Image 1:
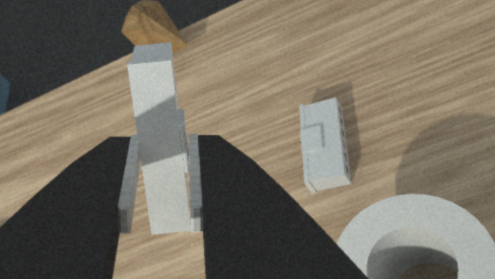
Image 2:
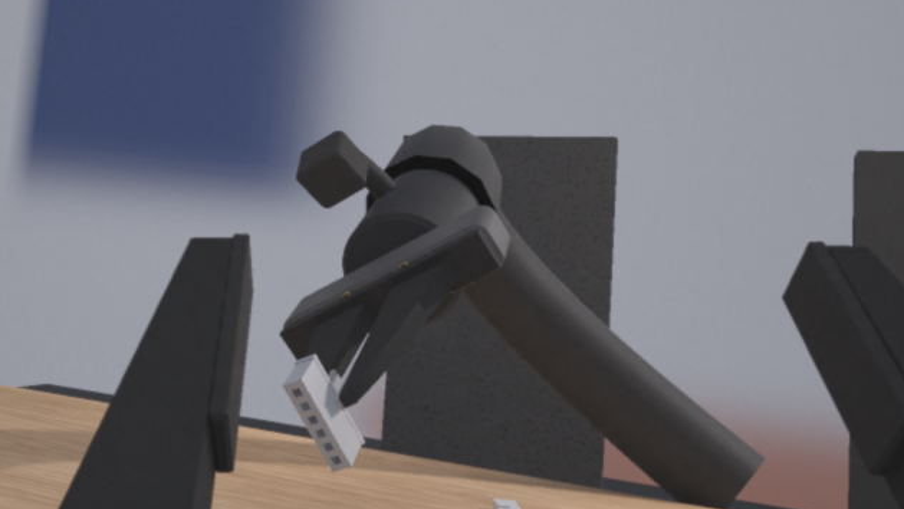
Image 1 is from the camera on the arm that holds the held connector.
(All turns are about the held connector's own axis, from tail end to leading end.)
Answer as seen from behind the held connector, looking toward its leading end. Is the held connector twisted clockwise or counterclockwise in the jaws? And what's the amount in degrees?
5° counterclockwise
